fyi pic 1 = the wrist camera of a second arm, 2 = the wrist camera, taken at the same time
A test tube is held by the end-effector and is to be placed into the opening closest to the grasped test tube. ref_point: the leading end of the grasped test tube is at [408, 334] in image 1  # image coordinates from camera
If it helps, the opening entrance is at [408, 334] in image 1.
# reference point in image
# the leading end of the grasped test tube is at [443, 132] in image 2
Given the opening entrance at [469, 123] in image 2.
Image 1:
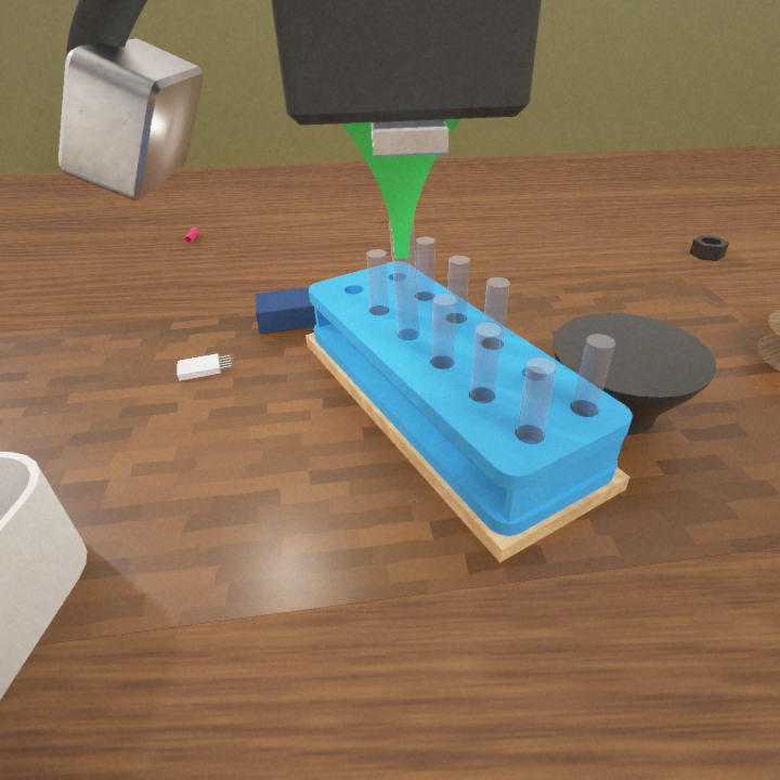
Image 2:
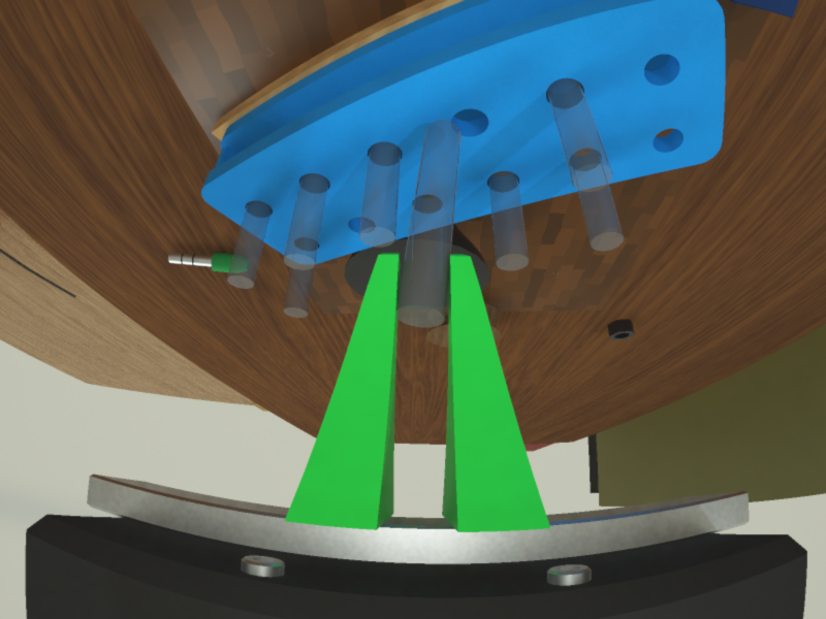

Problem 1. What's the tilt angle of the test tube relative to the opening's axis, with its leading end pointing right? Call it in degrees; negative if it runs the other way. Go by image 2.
5
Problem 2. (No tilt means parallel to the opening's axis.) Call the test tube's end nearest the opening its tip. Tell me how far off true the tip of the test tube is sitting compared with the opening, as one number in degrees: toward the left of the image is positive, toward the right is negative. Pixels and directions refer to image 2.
-5°
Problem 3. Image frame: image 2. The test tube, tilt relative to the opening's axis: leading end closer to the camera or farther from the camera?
Farther
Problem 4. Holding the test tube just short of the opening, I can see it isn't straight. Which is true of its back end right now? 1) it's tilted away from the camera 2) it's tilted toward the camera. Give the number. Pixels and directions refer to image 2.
2
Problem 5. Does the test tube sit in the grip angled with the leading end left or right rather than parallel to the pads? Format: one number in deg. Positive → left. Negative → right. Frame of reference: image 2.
-5
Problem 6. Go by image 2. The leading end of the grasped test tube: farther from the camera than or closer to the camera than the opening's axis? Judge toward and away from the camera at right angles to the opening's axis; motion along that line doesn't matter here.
Closer
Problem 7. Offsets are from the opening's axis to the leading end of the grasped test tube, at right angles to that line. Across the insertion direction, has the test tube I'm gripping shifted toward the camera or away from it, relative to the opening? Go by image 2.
It has shifted toward the camera.
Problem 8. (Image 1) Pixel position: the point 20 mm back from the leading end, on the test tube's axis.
[406, 293]
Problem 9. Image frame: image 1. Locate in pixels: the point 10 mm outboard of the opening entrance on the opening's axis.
[408, 314]
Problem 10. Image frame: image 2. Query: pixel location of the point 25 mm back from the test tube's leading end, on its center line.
[434, 205]
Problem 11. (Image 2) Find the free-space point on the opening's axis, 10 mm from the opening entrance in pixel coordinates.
[472, 149]
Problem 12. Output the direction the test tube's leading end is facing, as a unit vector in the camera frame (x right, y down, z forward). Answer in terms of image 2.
[0.13, -0.88, 0.46]
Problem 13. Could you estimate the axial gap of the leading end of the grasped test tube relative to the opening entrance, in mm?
4.3
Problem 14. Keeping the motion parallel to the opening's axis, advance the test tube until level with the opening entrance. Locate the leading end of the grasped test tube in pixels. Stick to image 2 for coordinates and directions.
[443, 121]
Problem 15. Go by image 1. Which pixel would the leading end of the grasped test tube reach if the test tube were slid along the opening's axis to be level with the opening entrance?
[408, 342]
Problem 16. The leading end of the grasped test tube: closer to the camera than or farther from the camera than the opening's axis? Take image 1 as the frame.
Closer
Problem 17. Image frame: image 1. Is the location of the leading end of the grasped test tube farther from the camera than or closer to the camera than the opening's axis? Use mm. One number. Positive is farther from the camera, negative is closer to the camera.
-6.9
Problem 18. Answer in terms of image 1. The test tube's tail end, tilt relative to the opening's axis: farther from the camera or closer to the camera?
Closer
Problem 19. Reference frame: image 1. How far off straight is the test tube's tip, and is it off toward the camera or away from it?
6°, away from the camera
